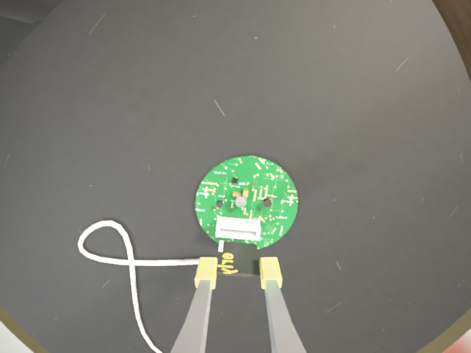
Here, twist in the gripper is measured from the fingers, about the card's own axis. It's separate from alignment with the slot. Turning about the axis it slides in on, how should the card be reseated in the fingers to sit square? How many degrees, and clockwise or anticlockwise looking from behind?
6 degrees anticlockwise
